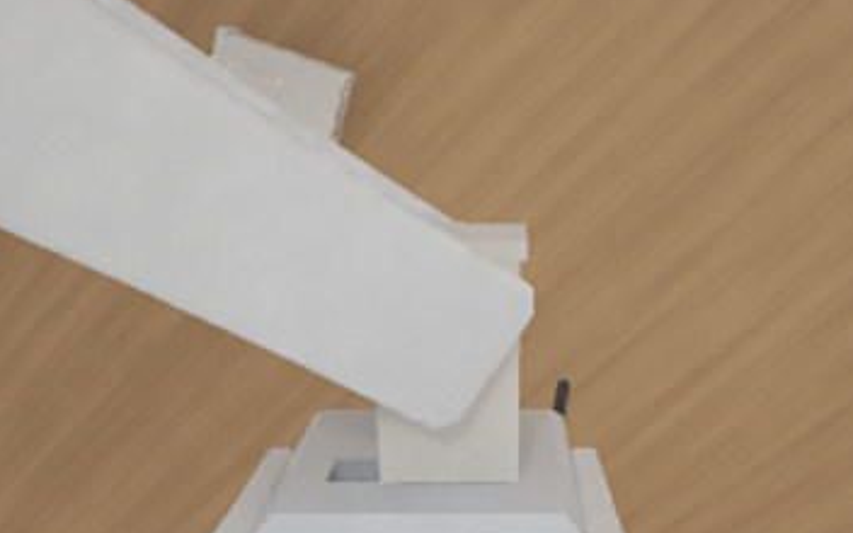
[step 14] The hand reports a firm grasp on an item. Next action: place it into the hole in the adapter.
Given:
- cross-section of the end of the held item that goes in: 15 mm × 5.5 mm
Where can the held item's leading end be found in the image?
(450, 471)

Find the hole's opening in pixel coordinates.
(400, 470)

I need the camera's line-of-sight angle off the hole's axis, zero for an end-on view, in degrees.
66°

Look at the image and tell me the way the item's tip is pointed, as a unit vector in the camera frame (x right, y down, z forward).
[0.00, 0.92, 0.39]

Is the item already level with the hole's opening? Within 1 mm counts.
Yes

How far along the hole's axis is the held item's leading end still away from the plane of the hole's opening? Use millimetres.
0.5 mm

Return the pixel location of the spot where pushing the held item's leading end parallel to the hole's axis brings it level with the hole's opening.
(450, 475)

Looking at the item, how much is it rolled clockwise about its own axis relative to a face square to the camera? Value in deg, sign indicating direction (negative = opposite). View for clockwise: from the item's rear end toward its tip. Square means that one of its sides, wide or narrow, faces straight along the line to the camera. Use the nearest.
3

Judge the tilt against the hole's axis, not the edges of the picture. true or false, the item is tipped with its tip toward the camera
false

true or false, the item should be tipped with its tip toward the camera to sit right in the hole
true

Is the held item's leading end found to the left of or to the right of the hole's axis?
Right

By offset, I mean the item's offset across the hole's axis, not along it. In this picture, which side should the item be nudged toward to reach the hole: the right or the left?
It should be nudged toward the left.

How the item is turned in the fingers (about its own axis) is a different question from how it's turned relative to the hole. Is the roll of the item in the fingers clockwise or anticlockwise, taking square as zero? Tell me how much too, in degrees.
Clockwise, 16°

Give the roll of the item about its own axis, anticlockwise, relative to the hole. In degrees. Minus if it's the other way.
1

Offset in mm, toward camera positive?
1.8 mm

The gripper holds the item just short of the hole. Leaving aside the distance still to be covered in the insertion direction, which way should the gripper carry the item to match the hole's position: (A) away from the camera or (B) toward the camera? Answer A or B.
A

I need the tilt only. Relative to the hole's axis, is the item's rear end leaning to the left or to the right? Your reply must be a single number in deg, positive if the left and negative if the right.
1
